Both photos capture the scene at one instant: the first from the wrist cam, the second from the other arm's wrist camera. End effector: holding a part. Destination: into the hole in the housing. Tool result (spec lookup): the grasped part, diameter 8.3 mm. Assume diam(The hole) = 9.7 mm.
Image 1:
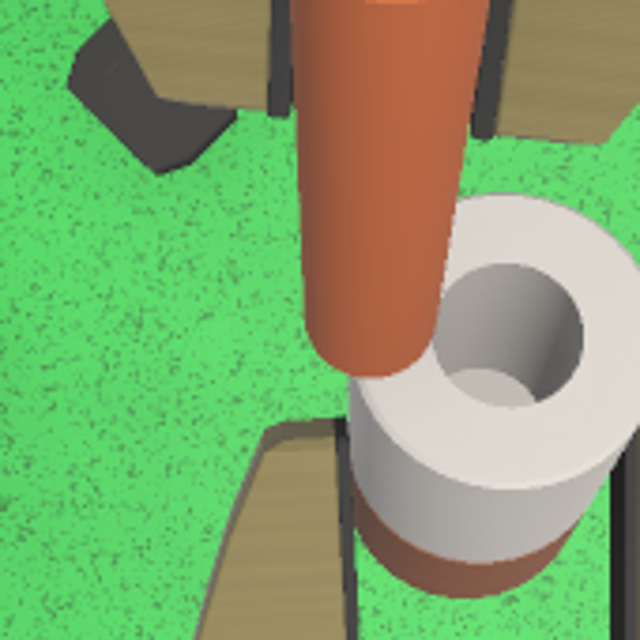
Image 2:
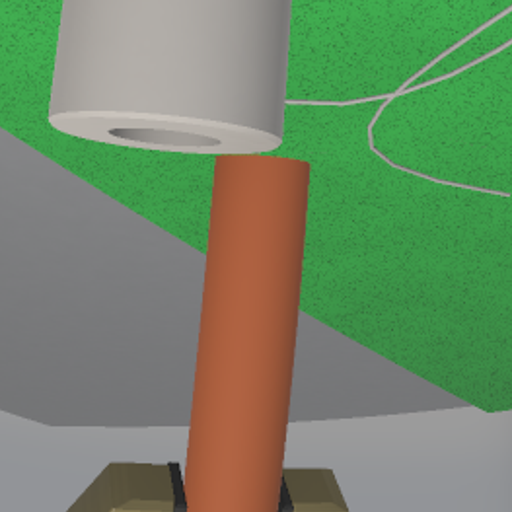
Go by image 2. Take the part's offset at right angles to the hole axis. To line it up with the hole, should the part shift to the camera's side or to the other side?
the camera's side

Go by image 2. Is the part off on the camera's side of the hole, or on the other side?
the other side

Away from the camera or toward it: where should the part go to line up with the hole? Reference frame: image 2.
Toward it

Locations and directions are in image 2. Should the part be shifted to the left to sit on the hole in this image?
Yes

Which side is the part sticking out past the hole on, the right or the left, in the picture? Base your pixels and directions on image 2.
right

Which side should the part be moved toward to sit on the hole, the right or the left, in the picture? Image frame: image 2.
left
